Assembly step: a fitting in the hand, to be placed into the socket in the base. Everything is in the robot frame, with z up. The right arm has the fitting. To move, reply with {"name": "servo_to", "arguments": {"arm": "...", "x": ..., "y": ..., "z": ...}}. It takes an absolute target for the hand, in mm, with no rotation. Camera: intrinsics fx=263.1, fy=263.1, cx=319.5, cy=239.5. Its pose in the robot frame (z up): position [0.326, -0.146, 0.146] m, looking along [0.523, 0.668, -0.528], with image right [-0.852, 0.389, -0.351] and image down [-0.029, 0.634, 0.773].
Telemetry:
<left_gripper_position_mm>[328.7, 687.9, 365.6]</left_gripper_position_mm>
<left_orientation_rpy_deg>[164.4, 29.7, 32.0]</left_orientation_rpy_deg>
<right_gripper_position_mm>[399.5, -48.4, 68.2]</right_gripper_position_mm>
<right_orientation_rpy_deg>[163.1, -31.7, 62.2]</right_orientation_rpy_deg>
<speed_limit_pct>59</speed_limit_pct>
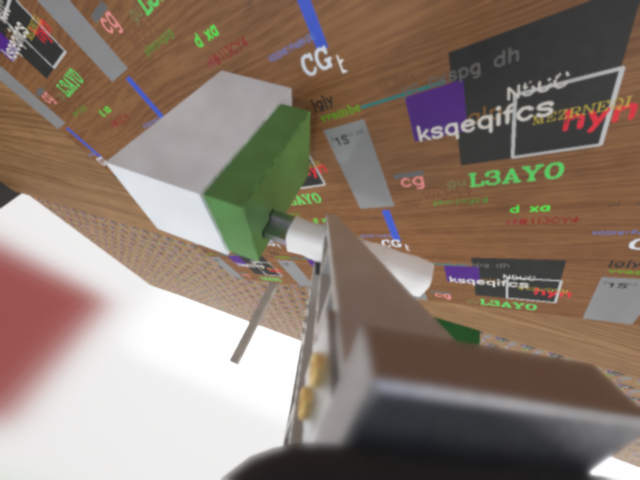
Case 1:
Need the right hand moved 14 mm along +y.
{"name": "servo_to", "arguments": {"arm": "right", "x": 399.5, "y": -34.4, "z": 68.2}}
